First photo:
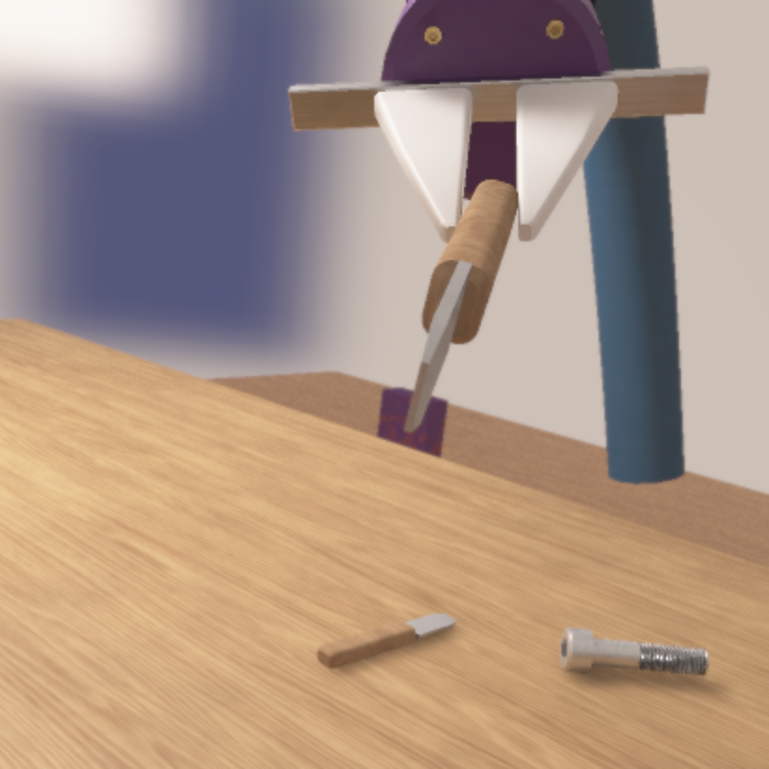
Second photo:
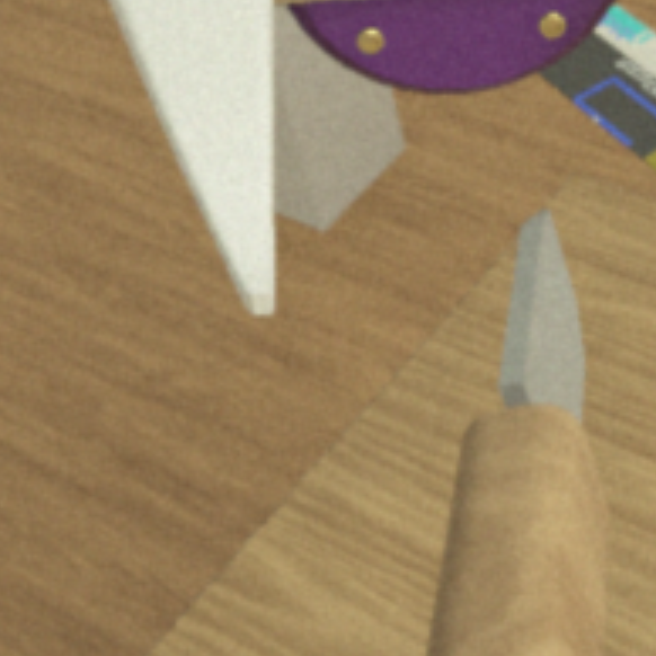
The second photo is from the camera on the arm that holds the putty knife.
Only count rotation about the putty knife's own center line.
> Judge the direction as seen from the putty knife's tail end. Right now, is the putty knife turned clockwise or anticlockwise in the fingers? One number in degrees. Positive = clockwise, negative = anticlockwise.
-16
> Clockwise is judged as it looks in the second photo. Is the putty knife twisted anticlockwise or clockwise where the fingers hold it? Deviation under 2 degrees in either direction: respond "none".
Anticlockwise
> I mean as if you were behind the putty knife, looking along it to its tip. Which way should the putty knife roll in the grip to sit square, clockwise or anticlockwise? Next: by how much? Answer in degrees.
16 degrees clockwise
